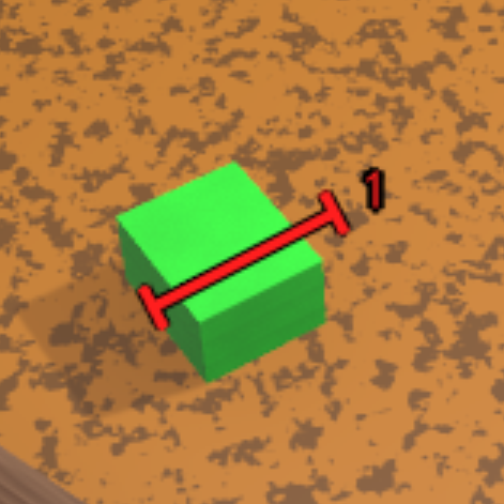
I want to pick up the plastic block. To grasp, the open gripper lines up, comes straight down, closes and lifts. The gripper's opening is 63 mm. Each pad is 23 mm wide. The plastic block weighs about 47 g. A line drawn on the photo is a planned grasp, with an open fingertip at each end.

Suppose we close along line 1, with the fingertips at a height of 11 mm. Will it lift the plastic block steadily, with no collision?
Yes
